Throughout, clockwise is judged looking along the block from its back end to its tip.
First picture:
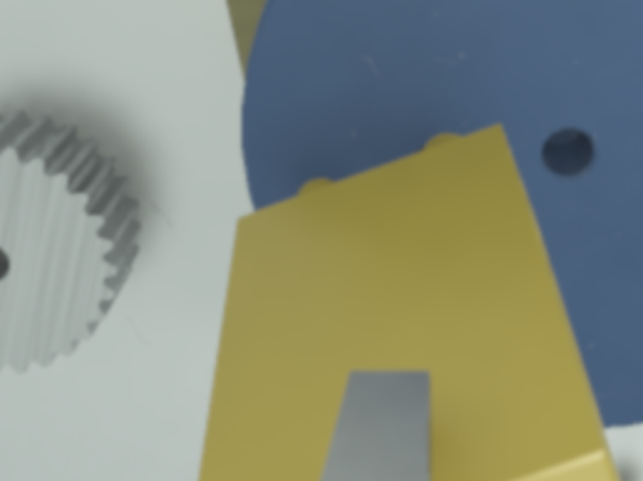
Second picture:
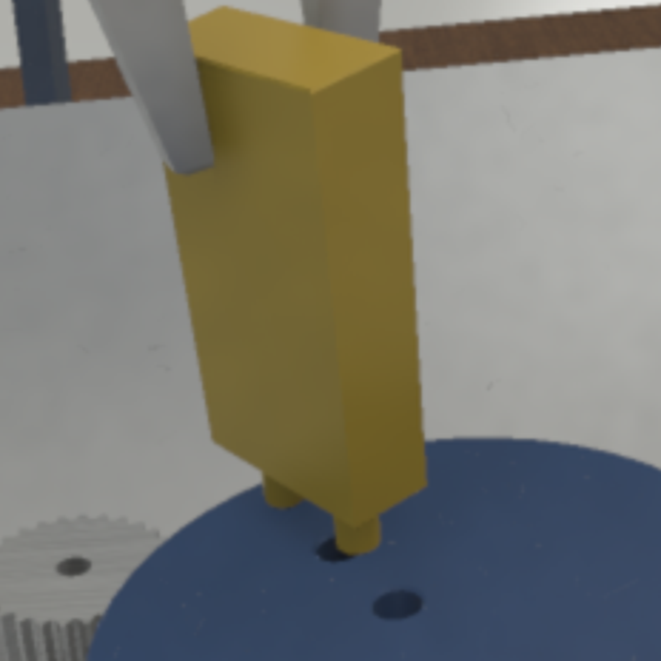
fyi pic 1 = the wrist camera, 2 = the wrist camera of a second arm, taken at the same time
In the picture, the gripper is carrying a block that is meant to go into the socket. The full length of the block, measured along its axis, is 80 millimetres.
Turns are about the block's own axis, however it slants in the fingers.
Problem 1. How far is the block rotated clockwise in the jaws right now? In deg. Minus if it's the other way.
-19.0
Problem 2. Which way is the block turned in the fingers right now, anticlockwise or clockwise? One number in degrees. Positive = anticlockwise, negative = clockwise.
19.0
